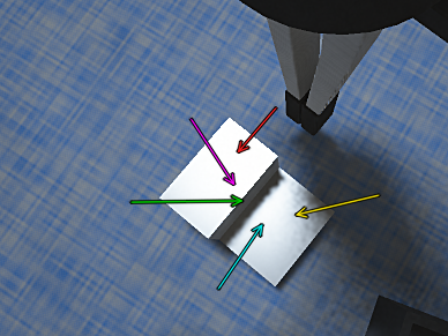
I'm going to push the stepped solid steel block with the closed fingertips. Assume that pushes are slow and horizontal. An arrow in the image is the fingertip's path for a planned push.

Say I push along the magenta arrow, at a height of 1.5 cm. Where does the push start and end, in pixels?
From (191, 119) to (233, 184)

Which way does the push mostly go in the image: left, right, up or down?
down

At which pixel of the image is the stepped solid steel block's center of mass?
(243, 198)

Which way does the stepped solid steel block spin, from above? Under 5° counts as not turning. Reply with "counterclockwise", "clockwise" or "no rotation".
no rotation
